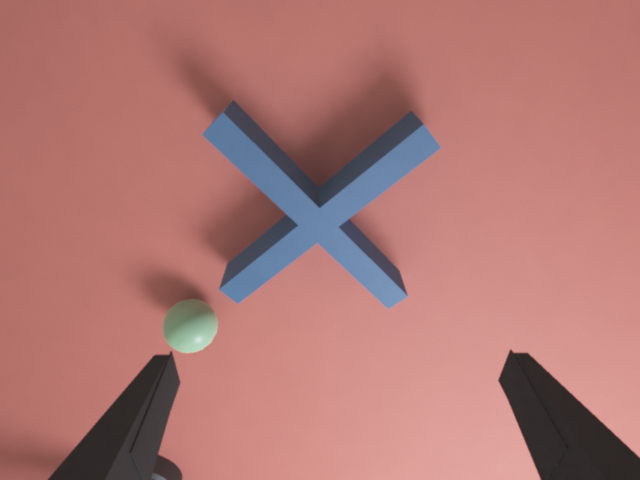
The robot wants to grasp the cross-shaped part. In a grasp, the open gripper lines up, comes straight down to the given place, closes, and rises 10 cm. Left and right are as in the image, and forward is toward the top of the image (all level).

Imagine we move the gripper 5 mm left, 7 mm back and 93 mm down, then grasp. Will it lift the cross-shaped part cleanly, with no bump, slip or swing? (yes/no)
no
